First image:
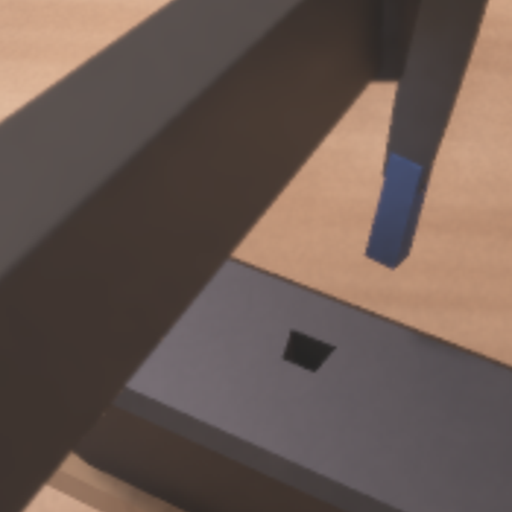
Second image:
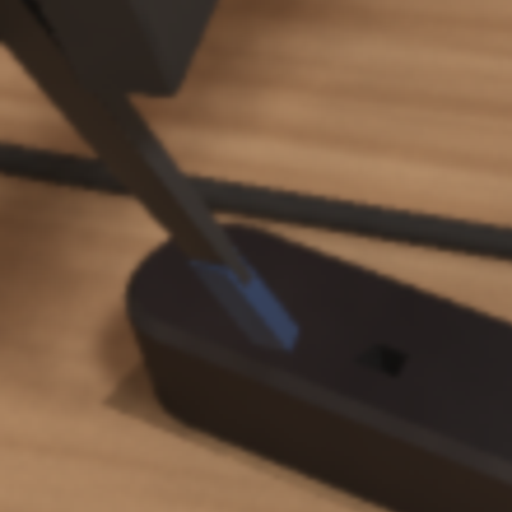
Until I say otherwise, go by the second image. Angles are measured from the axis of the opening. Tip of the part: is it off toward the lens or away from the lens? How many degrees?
Away from the lens, 2.6°
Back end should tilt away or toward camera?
away
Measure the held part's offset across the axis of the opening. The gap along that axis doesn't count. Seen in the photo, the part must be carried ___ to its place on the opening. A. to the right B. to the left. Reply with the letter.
A
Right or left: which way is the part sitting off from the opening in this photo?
left
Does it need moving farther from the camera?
Yes.
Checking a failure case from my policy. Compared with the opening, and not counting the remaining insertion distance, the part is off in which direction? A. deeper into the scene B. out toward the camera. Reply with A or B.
B
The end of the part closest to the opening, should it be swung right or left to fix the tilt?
It should be swung left.
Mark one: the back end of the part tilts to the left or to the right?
left
